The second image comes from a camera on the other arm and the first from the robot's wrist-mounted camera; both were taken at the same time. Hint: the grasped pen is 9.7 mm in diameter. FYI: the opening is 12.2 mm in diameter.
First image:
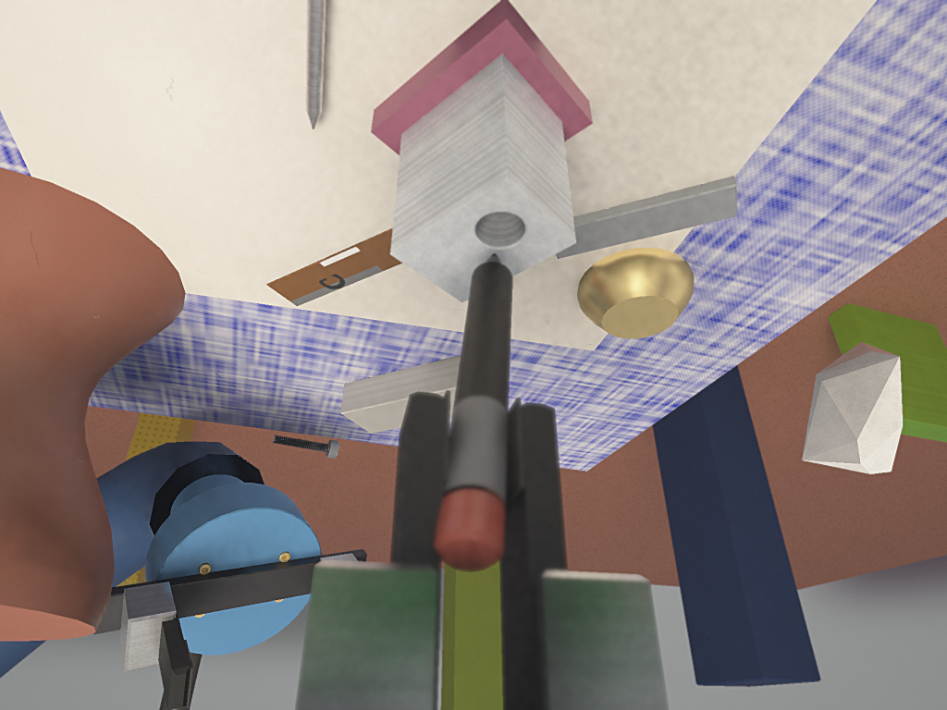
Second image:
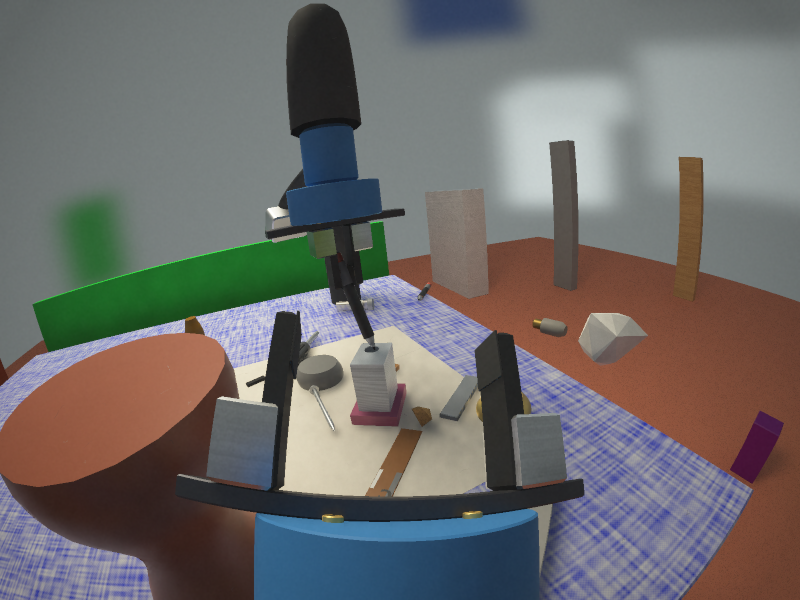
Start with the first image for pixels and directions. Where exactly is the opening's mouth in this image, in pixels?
x=500, y=231
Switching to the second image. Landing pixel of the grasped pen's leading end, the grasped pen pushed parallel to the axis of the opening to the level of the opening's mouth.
x=375, y=351
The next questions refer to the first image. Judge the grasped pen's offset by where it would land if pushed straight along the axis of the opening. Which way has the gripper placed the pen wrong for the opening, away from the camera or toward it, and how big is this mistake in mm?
Away from the camera, 6.5 mm.
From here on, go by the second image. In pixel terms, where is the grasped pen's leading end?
x=374, y=350
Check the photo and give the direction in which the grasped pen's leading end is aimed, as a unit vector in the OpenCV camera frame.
[0.37, 0.92, 0.07]
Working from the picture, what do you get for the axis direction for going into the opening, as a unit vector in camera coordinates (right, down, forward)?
[0.11, 0.94, 0.31]
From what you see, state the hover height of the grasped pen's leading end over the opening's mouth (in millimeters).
1.8 mm
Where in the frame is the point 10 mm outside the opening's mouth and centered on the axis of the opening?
x=370, y=338
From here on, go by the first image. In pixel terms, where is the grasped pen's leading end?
x=494, y=254
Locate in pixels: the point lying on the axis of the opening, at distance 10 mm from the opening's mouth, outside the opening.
x=501, y=263
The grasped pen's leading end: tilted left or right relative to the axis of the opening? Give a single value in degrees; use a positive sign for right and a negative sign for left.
3
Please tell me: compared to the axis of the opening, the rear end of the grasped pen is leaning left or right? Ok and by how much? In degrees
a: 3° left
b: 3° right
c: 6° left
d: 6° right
a
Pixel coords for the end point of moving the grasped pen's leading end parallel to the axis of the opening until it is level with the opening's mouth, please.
x=494, y=249
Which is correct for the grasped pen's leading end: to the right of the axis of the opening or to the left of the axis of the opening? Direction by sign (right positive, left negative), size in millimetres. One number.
-1.6
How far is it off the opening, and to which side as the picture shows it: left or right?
1.6 mm to the left
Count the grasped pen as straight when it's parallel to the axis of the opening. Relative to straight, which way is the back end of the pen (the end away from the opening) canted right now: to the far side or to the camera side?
Camera side
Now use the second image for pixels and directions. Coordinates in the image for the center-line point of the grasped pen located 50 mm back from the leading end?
x=351, y=294
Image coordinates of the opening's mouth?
x=371, y=349
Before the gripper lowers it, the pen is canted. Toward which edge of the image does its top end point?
Left
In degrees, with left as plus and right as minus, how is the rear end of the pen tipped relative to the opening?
+14°
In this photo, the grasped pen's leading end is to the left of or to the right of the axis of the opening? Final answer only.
right
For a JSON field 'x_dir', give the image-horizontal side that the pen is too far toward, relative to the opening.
right
